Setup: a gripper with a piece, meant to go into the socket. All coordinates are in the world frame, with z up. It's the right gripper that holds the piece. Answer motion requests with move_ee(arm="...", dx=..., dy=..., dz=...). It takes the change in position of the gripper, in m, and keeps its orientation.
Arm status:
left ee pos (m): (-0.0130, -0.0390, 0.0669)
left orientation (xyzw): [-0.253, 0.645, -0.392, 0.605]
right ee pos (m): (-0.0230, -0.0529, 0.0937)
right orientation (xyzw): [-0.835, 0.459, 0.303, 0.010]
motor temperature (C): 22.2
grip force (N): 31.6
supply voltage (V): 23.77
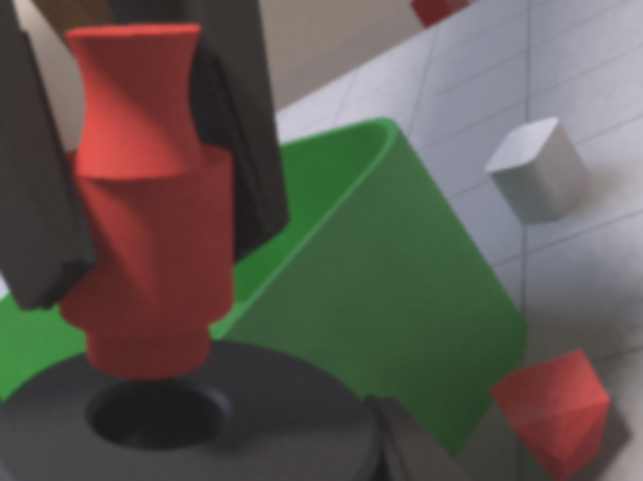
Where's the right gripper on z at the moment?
0.0937 m
